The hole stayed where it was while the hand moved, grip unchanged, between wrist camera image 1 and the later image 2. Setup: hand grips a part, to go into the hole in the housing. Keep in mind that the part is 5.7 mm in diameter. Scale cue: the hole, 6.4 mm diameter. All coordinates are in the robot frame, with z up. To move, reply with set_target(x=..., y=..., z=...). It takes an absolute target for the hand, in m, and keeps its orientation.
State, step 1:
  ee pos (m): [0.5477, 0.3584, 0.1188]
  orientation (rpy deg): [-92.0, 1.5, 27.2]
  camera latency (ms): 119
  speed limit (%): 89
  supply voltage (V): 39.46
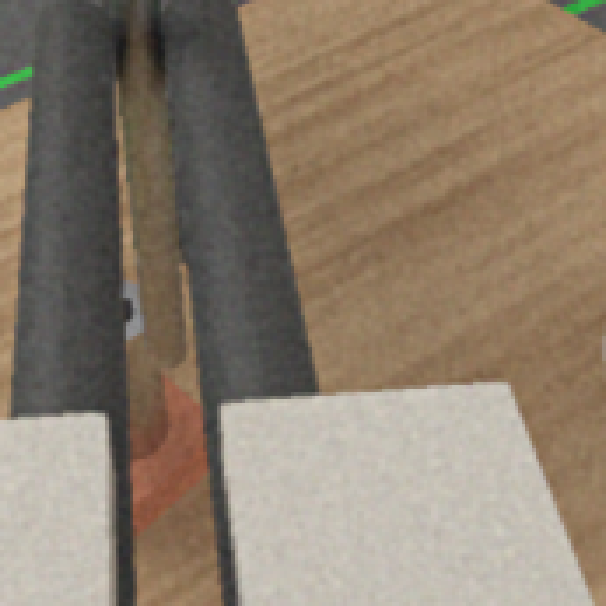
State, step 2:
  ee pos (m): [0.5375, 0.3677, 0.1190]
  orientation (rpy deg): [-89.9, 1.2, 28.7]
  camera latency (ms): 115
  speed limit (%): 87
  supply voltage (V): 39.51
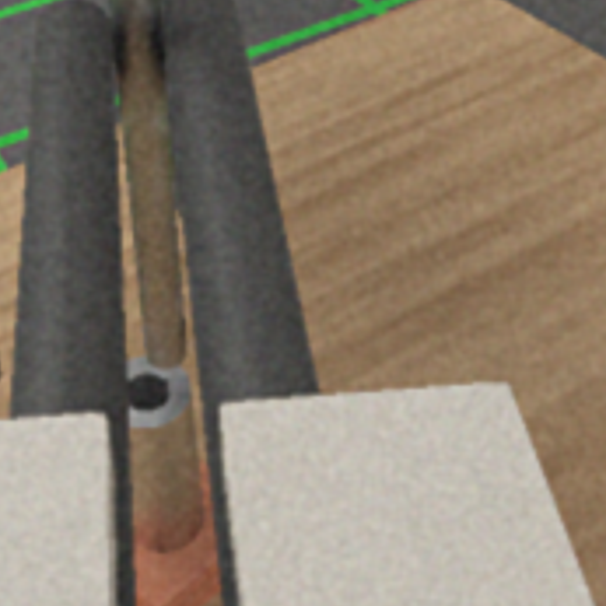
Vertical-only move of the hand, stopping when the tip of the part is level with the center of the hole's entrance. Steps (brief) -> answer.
Now at [0.5375, 0.3677, 0.1190]
Move by [0.0000, 0.0000, -0.0051]
x: 0.5375 + 0.0000 = 0.5375
y: 0.3677 + 0.0000 = 0.3677
z: 0.1190 - 0.0051 = 0.1139
Final answer: set_target(x=0.5375, y=0.3677, z=0.1139)
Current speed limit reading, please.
87%
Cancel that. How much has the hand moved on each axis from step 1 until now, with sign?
[-0.0102, 0.0093, 0.0002]
